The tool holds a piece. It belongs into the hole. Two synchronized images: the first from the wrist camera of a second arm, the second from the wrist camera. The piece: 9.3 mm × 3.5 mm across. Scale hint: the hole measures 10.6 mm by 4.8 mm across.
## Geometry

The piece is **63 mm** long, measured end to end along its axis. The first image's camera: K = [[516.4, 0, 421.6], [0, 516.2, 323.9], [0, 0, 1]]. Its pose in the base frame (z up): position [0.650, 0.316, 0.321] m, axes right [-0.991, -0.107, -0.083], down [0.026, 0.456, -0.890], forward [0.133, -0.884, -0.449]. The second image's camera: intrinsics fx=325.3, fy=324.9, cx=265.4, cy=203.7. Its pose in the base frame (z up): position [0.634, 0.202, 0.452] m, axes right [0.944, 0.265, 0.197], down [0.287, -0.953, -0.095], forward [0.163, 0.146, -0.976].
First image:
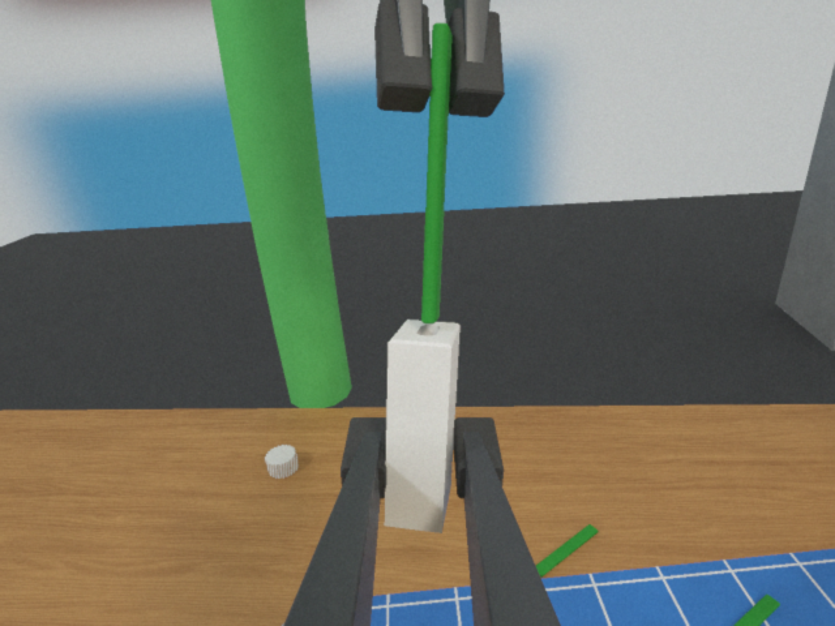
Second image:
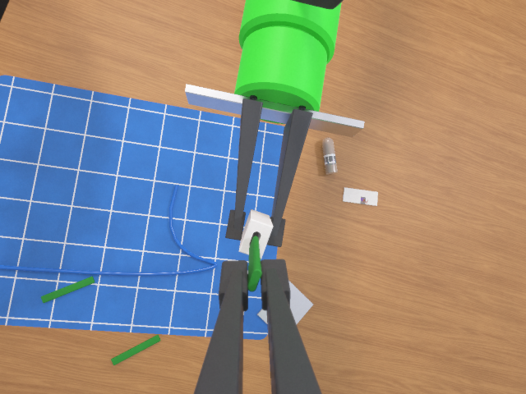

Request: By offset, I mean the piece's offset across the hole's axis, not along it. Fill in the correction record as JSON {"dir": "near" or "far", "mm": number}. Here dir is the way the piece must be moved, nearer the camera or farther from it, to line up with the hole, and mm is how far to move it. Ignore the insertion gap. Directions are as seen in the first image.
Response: {"dir": "near", "mm": 1.6}
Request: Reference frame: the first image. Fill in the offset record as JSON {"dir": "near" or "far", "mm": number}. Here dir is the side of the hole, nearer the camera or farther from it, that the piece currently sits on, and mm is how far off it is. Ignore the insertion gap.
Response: {"dir": "far", "mm": 1.6}
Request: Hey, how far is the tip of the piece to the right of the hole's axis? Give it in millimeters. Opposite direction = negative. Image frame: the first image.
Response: 0.3
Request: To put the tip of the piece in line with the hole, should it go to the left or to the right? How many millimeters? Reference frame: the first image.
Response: Left, 0.3 mm
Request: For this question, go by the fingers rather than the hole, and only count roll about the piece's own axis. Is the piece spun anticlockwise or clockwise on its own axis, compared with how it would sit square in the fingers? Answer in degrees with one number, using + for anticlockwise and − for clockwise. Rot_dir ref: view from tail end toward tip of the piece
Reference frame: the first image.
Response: -21
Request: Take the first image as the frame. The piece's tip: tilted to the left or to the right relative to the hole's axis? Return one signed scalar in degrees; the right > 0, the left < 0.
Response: 0
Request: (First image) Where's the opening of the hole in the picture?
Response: [428, 330]
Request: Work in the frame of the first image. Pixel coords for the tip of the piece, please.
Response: [430, 320]
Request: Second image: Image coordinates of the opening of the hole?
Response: [255, 240]
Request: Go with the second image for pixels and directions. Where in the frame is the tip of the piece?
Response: [253, 243]
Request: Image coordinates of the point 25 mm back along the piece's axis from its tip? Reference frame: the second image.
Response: [254, 254]
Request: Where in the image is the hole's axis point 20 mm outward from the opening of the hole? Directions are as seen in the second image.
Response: [255, 248]
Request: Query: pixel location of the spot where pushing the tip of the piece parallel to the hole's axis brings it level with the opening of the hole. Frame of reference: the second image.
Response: [253, 242]
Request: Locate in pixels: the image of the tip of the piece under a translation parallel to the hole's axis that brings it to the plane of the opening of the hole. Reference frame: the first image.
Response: [430, 328]
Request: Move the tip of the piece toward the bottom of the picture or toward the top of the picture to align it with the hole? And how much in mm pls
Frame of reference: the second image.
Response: Up, 1.5 mm
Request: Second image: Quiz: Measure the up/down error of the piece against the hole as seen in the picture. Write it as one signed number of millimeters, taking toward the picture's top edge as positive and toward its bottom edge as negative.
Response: -1.5 mm
